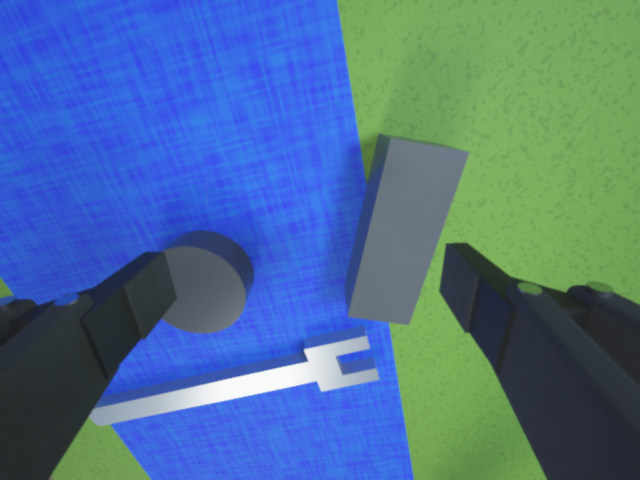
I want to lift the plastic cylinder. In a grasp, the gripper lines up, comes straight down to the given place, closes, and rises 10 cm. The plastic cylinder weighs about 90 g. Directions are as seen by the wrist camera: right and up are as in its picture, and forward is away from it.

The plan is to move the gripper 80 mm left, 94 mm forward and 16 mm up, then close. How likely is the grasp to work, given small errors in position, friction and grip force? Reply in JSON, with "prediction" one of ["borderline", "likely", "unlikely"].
{"prediction": "unlikely"}

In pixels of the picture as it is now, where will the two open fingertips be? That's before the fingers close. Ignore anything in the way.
(120, 233) and (259, 229)

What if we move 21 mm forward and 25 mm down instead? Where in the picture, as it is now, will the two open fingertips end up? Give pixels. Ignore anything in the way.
(197, 329) and (420, 324)

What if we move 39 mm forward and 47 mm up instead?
(211, 165) and (408, 158)

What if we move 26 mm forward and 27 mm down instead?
(201, 330) and (417, 325)

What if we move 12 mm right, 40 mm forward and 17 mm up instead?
(238, 228) and (433, 222)

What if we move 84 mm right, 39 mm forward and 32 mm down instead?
(389, 333) and (588, 329)

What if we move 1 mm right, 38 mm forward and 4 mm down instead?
(212, 273) and (410, 268)

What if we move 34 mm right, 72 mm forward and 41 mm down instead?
(290, 330) and (450, 327)

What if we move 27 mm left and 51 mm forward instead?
(167, 263) and (346, 258)
